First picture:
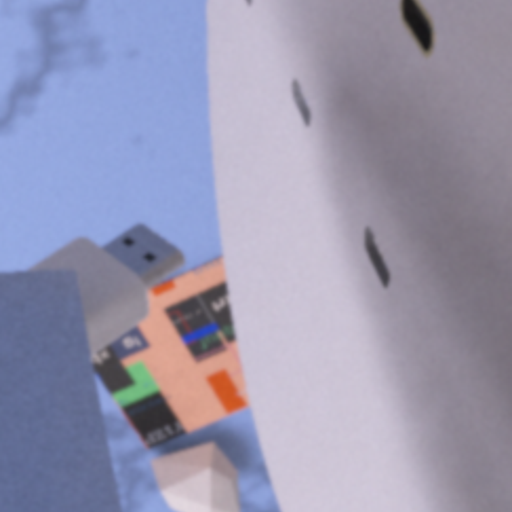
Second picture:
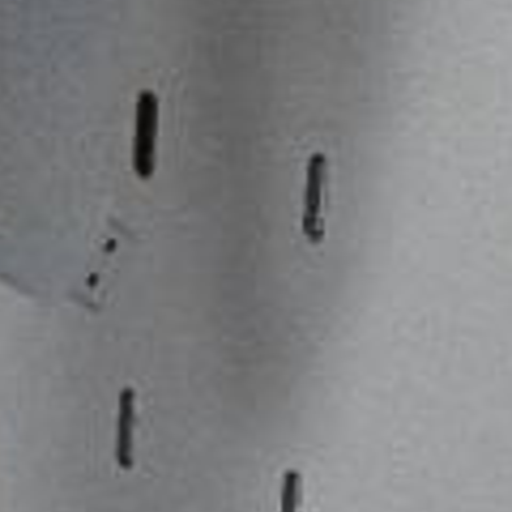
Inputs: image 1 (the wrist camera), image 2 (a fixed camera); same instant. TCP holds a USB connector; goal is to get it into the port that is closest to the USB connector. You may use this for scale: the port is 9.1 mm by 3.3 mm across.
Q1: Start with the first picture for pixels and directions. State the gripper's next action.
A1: Tilt the USB connector's tail end 26 degrees toward the top of the picture and 19 degrees to the far side, pivoting on its leading end. Shift the USB connector 3.7 mm toward the bottom of the picture and 3.8 mm to the near side. Then guide it straight in.

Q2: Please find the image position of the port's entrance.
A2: (376, 257)

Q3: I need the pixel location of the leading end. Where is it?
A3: (162, 242)

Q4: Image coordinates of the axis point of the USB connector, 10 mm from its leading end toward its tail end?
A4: (94, 288)

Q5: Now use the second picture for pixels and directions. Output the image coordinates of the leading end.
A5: (113, 272)

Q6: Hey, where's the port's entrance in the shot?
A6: (315, 198)

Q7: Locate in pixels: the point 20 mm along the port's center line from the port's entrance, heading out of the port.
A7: (147, 216)

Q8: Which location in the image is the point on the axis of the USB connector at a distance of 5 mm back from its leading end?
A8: (82, 252)

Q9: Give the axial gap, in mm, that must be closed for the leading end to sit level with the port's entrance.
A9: 23.1 mm

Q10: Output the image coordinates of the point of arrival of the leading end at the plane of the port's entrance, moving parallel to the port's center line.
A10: (308, 249)

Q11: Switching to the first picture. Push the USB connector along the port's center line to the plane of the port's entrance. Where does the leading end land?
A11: (363, 225)
